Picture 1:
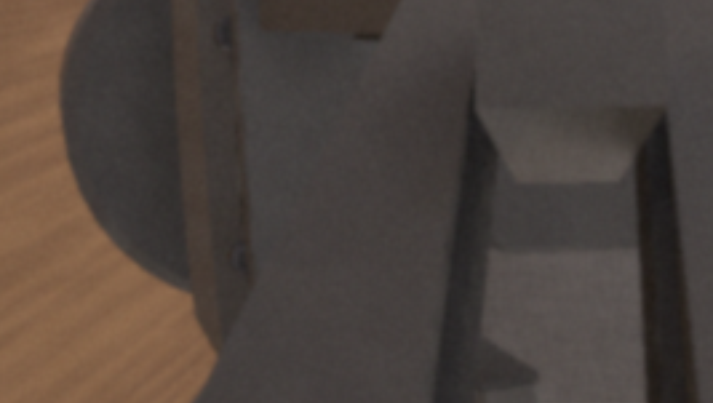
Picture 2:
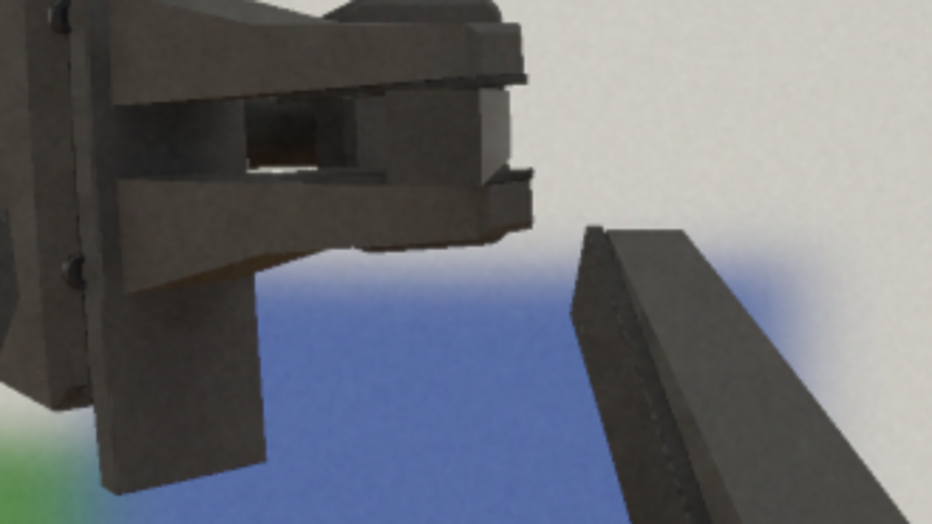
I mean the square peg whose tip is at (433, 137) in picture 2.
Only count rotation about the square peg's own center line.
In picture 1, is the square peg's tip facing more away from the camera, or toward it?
away
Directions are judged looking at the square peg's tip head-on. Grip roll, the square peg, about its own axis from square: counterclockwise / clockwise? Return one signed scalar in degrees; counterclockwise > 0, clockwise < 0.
-2
